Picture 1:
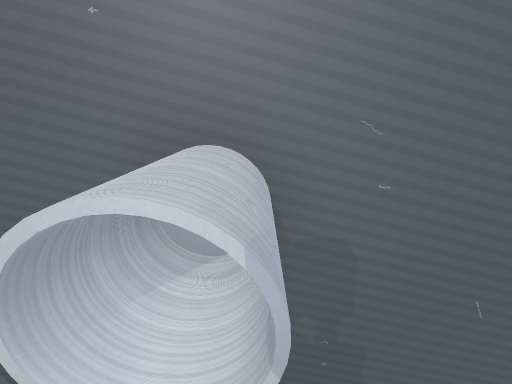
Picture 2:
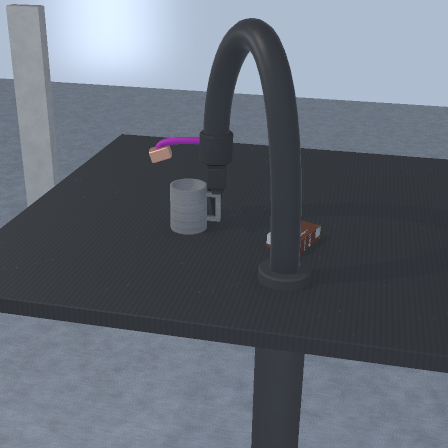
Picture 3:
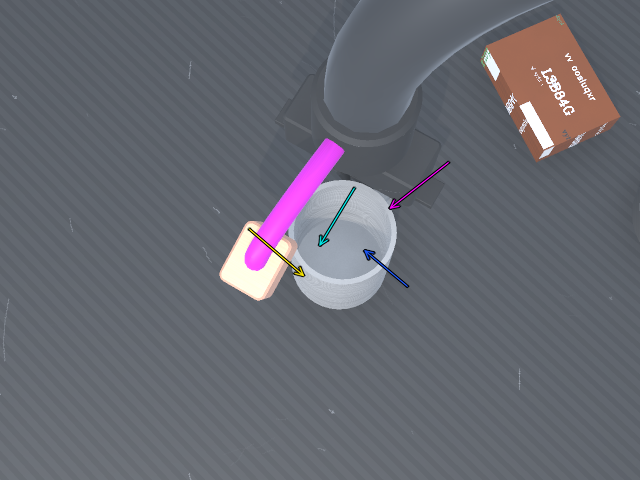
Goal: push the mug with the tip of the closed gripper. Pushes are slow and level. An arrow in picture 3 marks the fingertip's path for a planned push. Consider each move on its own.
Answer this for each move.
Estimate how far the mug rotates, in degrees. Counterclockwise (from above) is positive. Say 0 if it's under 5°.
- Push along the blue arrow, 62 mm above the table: 0
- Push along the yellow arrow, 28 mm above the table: 34
